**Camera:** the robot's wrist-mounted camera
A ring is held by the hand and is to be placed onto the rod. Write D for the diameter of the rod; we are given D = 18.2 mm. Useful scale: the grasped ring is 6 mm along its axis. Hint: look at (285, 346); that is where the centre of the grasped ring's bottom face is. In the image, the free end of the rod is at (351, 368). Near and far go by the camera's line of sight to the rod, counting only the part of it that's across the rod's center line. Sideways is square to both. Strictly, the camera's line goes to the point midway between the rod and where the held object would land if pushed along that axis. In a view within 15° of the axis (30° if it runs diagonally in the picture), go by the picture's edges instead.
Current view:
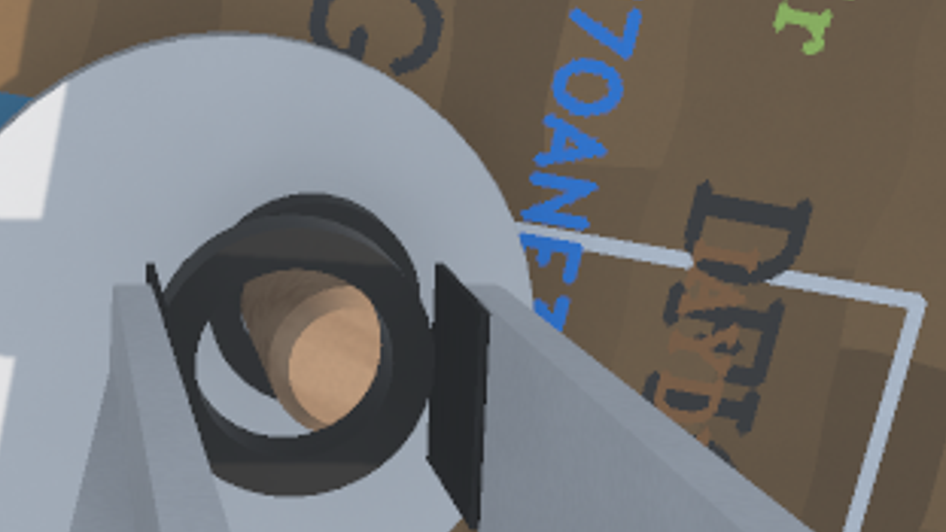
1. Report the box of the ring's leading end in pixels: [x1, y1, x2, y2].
[150, 214, 420, 473]
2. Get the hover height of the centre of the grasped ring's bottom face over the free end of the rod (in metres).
0.024 m
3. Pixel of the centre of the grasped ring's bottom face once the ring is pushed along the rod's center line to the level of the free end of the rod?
(255, 282)
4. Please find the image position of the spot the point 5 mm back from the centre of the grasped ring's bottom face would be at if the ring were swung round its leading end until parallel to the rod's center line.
(293, 361)
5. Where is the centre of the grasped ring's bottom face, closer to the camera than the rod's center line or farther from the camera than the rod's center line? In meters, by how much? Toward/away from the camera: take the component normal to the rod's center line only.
closer, 0.014 m
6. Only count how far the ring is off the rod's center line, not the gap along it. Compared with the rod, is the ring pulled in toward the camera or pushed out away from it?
Pulled in
